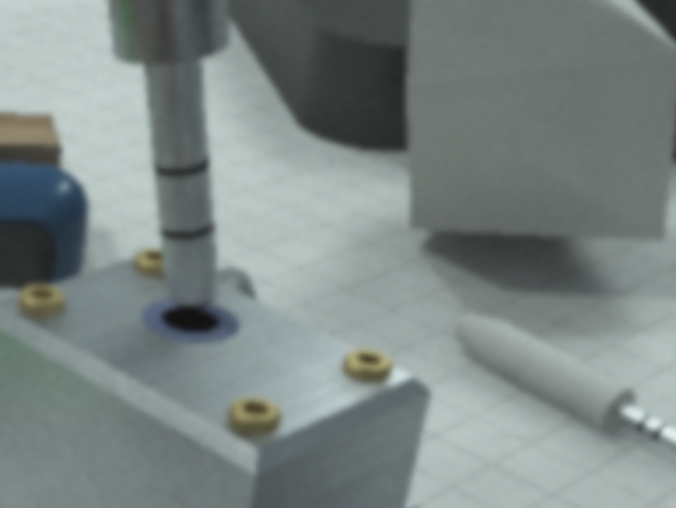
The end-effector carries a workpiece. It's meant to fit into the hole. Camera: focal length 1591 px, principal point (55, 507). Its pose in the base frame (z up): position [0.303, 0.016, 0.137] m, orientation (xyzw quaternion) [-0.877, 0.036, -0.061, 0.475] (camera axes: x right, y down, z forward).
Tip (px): (193, 300)
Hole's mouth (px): (190, 320)
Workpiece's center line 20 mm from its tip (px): (179, 136)
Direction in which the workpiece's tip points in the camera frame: [0.12, 0.85, 0.52]
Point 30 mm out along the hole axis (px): (223, 67)
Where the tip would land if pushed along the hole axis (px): (191, 312)
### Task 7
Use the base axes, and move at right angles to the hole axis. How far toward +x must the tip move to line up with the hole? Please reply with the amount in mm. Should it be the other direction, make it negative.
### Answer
-0.6
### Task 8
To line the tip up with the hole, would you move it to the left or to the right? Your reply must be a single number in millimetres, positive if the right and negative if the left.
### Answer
-0.1
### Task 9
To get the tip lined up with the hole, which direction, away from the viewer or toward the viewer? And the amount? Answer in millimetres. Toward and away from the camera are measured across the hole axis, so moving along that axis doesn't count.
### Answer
Toward, 2.2 mm
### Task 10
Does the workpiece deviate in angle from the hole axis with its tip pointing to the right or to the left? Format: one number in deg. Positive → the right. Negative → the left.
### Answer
11
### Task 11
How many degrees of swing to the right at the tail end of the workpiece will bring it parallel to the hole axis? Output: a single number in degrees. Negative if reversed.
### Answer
11
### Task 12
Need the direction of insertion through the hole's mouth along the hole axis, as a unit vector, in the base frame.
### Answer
[0.00, 0.00, -1.00]
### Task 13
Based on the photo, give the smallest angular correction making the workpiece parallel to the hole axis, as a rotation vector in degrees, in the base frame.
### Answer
[3, 11, 0]
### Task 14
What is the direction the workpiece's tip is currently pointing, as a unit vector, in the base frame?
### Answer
[0.19, -0.05, -0.98]
